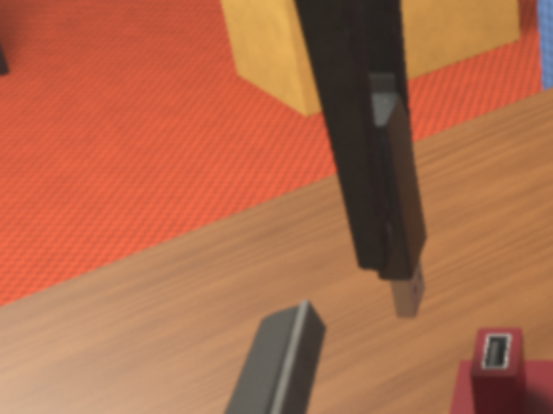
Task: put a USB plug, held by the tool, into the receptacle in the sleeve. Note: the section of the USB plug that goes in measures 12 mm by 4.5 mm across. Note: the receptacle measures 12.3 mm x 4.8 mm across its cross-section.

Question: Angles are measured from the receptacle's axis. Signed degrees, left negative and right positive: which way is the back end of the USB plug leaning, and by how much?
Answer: -2°

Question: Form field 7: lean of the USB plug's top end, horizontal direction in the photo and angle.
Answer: Left, 2°

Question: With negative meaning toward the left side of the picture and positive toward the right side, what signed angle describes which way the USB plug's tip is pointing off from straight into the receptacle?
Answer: +2°

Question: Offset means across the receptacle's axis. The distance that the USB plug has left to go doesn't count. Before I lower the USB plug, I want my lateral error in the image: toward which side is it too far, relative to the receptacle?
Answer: The left.

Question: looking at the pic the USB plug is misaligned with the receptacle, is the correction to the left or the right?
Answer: to the right

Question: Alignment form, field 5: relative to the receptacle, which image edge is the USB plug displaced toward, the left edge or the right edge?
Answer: Left edge

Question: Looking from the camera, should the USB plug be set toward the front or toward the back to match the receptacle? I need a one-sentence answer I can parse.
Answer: It should be set toward the front.

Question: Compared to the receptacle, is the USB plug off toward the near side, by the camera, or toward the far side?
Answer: Toward the far side, 4 mm.

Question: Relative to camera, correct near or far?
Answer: Near
